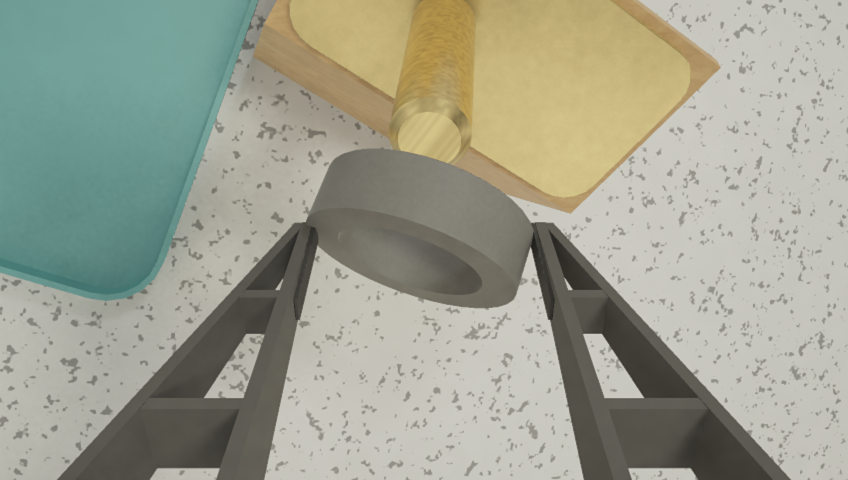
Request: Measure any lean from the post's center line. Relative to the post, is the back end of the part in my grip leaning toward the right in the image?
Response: No
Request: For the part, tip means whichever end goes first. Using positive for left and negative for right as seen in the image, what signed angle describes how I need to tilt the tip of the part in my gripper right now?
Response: 12°
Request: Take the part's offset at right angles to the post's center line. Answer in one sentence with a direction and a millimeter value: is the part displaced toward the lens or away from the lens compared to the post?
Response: It is displaced 7.0 mm away from the lens.
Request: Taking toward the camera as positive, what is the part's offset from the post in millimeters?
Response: -7.0 mm
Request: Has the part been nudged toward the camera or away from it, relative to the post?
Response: Away from it
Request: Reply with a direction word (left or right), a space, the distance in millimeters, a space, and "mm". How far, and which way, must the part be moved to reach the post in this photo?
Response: left 1.5 mm
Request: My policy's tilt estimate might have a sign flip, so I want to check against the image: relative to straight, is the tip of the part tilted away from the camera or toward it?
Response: The tip is tilted toward the camera.
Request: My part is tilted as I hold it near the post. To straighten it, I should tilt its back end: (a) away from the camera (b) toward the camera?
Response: b
